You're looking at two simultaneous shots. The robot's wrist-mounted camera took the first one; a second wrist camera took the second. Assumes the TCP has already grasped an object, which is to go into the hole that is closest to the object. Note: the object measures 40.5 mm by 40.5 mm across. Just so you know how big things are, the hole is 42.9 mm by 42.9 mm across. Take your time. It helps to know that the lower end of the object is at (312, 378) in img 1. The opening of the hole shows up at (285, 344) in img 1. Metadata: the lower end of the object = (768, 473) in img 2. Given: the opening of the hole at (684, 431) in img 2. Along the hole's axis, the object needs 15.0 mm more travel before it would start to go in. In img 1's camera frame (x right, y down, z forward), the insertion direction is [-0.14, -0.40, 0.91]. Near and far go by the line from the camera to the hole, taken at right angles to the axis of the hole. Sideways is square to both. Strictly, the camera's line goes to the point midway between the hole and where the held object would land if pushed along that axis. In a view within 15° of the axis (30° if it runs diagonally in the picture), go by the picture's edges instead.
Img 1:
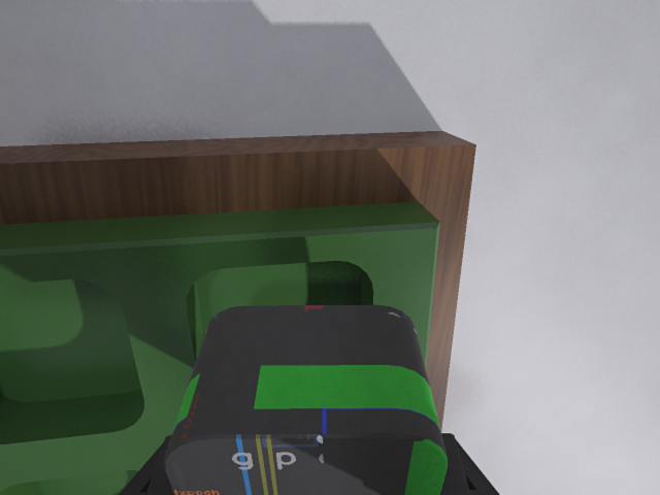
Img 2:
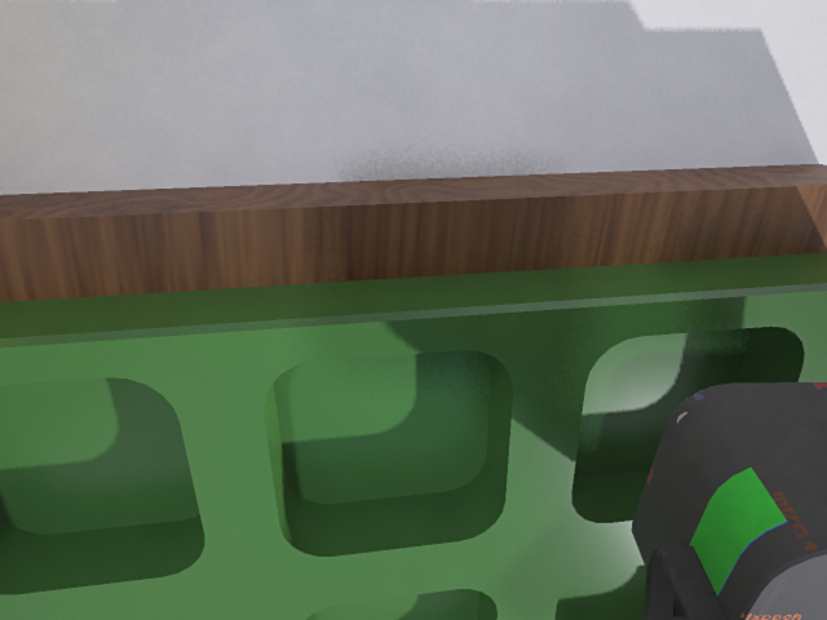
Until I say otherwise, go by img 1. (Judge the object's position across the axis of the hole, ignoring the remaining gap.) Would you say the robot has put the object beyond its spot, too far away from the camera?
No
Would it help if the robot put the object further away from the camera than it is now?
Yes
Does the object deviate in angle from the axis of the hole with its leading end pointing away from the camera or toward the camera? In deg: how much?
Toward, 9.0°
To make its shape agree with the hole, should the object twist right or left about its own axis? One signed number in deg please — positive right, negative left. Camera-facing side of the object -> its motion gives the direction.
0.0
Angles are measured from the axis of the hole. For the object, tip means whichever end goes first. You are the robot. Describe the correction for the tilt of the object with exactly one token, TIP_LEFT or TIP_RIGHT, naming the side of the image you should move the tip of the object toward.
TIP_LEFT
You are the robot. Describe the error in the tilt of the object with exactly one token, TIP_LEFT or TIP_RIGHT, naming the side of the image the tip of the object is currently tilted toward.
TIP_RIGHT
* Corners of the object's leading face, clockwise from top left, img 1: (200, 304), (420, 303), (400, 435), (228, 436)
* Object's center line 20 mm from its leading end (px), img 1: (309, 471)
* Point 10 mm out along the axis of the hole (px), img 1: (287, 371)
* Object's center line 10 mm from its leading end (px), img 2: (804, 526)
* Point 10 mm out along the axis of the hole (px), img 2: (718, 465)
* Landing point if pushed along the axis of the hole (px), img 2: (711, 421)
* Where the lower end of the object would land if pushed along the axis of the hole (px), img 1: (306, 336)
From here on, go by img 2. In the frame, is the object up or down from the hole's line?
It's up from the line in the frame.
